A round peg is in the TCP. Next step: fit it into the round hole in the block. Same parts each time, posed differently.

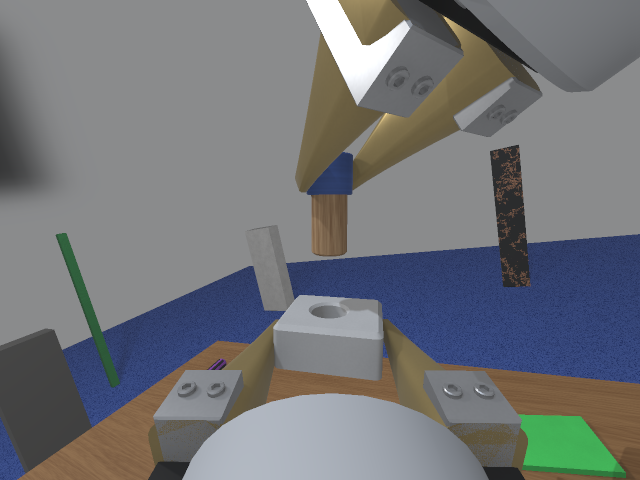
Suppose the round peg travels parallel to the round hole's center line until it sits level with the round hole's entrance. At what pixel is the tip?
(329,309)
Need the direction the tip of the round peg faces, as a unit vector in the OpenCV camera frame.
[0.00, 0.99, 0.17]

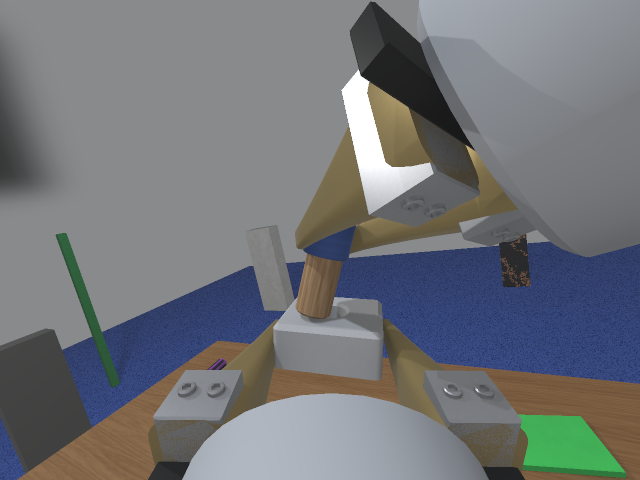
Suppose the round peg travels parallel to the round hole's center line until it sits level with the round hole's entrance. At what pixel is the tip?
(312,316)
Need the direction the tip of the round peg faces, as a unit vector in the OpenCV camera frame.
[-0.22, 0.97, 0.10]

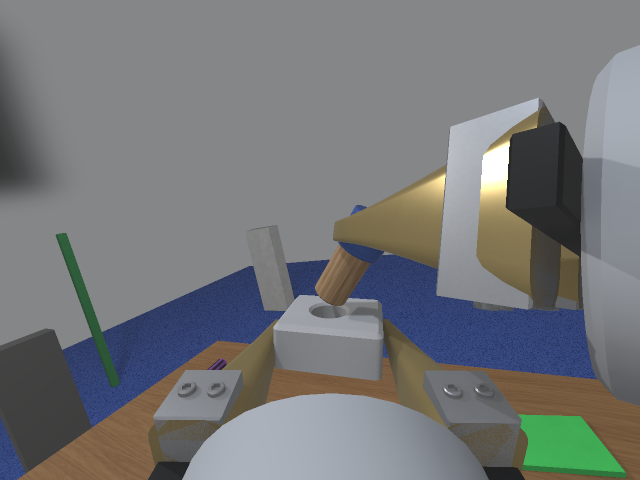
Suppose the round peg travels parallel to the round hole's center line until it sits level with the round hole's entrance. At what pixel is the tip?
(329,309)
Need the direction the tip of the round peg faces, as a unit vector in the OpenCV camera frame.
[-0.45, 0.82, 0.36]
